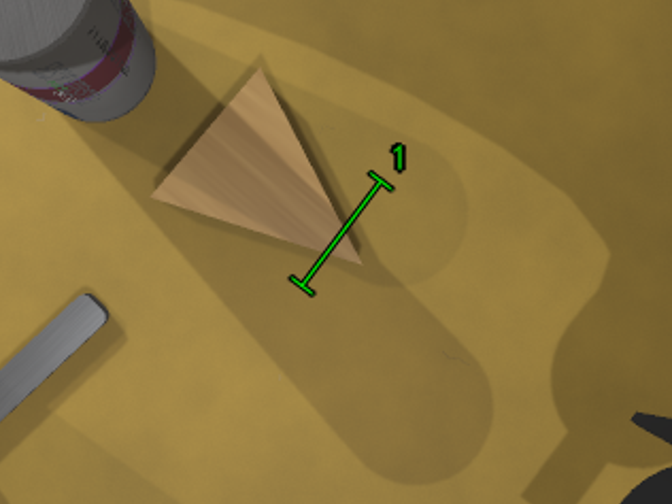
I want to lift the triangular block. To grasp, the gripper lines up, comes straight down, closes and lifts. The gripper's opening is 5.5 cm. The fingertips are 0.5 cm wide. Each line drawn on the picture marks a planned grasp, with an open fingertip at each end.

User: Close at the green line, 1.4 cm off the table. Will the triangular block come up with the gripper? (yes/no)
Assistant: yes
